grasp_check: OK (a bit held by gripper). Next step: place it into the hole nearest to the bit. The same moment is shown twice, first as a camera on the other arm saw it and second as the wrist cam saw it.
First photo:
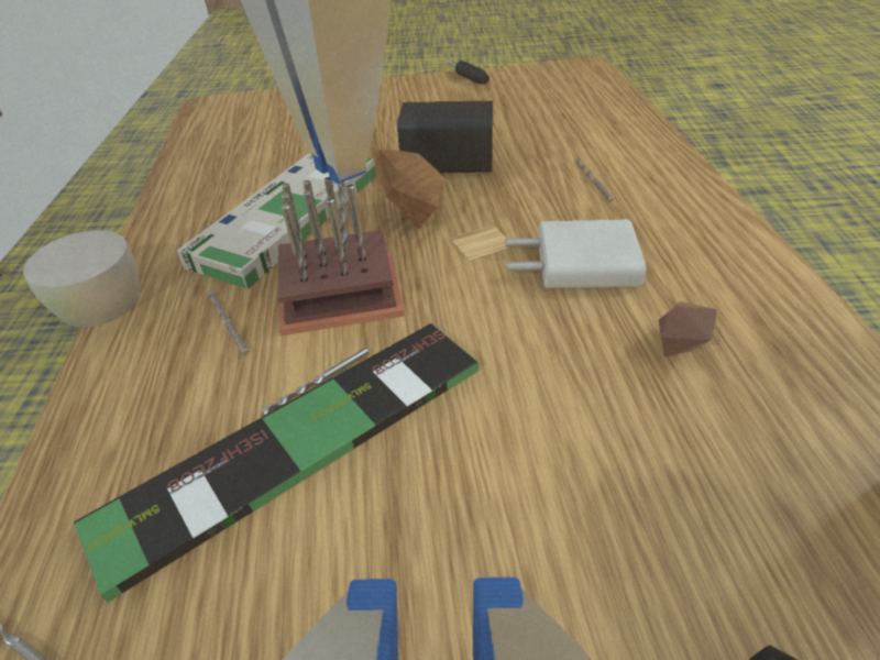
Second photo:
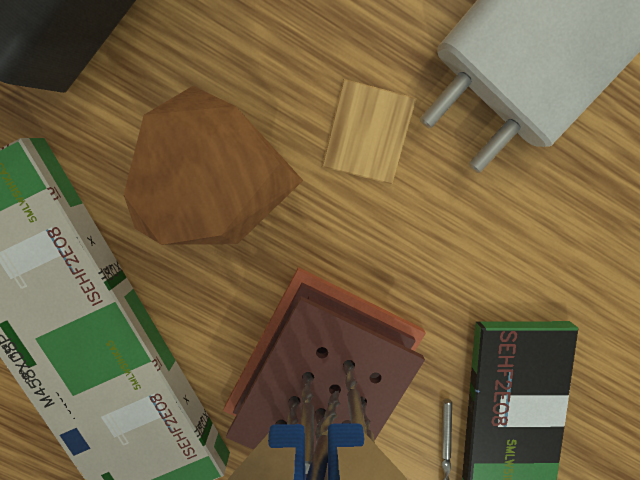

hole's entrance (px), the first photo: [342, 262]
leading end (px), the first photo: [344, 247]
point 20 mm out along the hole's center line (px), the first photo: [335, 223]
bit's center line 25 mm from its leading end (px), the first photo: [341, 191]
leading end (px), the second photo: [336, 396]
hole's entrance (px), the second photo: [334, 389]
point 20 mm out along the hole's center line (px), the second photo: [338, 434]
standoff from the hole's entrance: 7 mm
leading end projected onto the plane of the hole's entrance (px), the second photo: [335, 382]
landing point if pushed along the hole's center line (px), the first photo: [347, 260]
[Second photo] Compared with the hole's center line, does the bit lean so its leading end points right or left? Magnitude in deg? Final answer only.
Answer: right, 7.1 deg
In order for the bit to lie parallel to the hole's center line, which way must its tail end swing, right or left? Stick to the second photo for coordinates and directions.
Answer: right
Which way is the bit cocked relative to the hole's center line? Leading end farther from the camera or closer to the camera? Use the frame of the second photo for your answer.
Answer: farther
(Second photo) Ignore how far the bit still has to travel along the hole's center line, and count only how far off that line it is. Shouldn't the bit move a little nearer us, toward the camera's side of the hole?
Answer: No
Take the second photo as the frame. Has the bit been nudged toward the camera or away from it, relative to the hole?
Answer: Toward it
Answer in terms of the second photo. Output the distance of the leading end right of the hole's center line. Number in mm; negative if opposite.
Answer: 0
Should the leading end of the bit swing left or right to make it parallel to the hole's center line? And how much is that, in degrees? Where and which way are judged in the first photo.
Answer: right, 7.0 deg
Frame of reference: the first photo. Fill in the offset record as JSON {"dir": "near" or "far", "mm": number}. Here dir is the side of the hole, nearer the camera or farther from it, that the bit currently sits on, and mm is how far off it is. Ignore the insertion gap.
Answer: {"dir": "far", "mm": 1}
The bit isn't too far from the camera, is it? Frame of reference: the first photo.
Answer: Yes, it is.
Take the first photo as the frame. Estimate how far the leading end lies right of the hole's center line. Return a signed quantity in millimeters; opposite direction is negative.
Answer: +2
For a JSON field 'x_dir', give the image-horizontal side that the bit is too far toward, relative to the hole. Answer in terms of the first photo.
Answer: right
